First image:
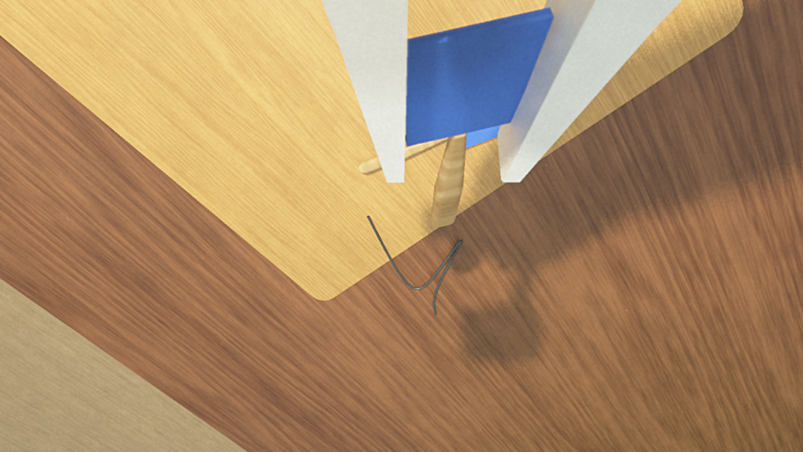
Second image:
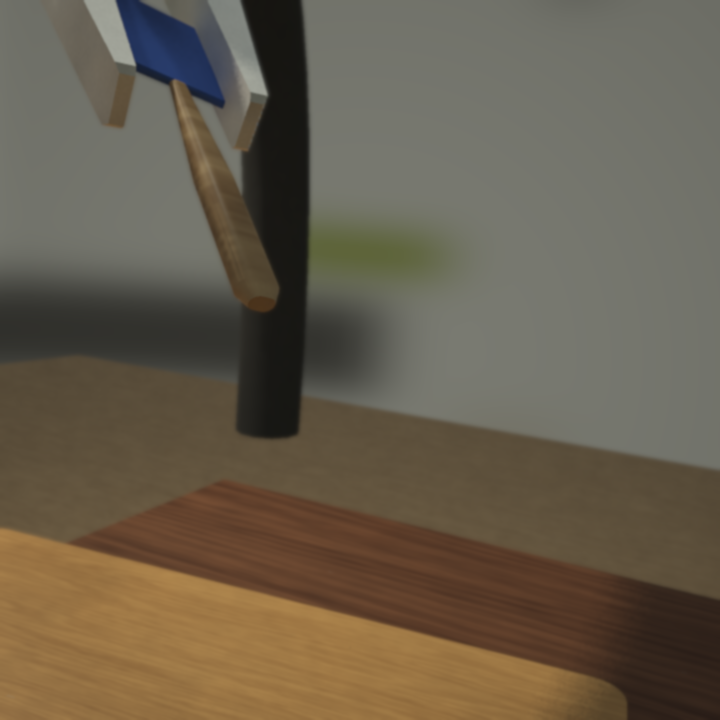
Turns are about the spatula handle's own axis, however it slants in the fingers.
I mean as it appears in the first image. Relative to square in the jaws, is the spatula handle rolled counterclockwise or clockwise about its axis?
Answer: Counterclockwise
